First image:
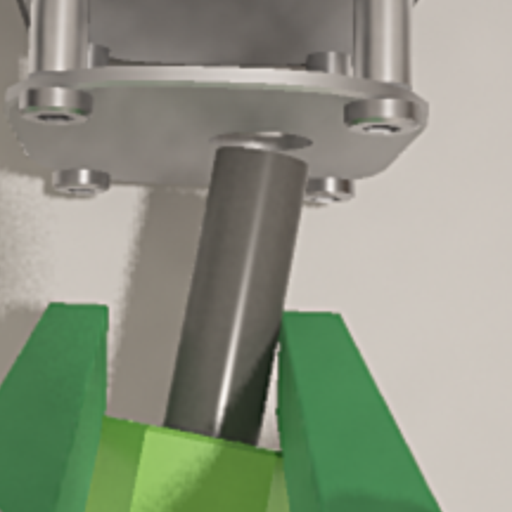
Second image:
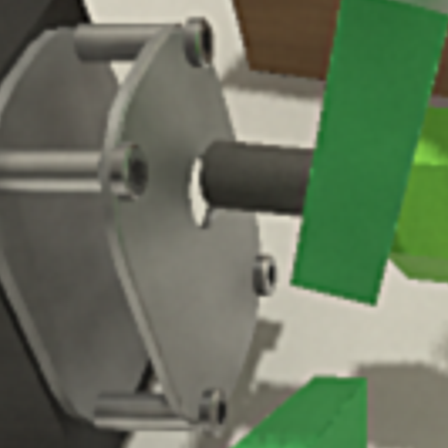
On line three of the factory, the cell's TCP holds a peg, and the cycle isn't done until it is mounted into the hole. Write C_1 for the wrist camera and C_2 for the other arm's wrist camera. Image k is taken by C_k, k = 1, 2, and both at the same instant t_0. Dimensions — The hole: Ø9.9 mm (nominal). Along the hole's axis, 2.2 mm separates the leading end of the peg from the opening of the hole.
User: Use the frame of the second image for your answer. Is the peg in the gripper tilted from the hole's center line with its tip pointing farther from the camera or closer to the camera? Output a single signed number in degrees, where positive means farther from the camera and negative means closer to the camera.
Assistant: 7
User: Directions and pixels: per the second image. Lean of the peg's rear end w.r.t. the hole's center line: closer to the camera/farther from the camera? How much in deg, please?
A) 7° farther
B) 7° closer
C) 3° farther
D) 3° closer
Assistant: B
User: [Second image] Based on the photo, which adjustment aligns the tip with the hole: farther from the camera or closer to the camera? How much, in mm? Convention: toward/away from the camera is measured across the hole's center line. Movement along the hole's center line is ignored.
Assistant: 1.8 mm farther
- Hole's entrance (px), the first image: (260, 141)
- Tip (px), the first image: (262, 158)
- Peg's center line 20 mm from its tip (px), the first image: (223, 369)
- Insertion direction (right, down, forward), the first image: [0.04, -0.99, 0.16]
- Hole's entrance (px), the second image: (205, 192)
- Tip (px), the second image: (216, 174)
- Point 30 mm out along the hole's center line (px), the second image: (431, 192)
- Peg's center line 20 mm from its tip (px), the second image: (361, 188)
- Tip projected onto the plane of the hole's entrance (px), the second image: (199, 174)
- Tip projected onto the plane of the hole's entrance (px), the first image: (263, 136)
